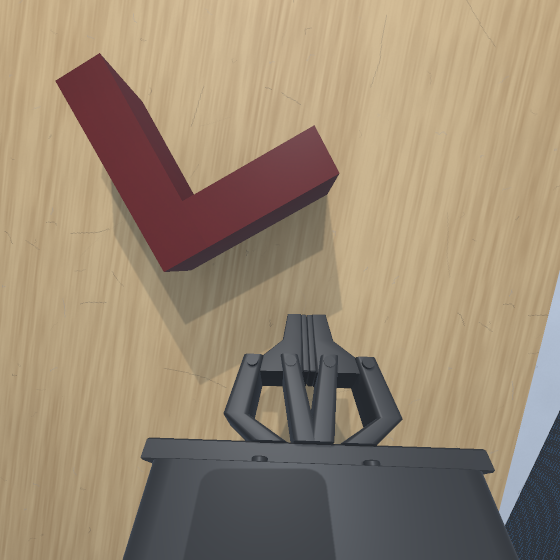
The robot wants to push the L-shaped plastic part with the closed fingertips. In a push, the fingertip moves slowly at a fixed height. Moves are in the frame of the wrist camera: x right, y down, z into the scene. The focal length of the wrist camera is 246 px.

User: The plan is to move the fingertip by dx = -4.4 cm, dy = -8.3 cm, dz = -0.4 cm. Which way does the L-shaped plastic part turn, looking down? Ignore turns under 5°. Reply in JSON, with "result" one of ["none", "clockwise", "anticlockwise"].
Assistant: {"result": "anticlockwise"}

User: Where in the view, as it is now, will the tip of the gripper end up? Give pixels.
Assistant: (213, 150)

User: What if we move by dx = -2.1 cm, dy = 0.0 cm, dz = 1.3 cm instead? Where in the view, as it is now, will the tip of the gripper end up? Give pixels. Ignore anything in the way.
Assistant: (264, 319)

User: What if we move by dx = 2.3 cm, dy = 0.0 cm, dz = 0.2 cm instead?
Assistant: (350, 323)

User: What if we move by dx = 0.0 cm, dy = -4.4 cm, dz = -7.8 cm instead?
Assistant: (351, 150)
